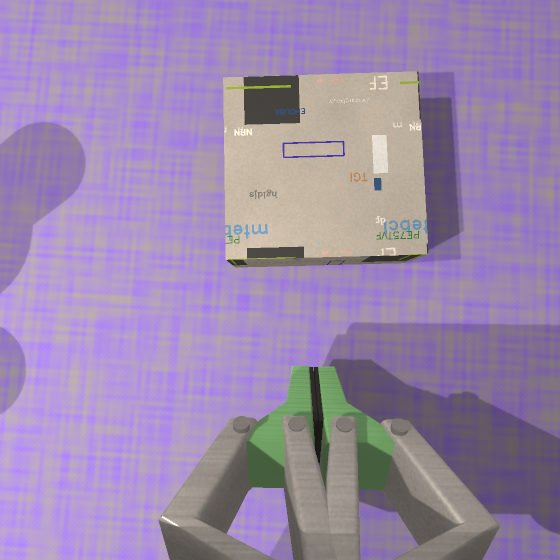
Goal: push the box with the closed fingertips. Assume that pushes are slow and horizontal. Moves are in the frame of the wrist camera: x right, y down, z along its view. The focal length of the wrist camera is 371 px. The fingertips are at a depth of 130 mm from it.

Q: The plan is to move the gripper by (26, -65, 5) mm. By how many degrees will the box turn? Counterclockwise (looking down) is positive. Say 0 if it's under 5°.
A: 26
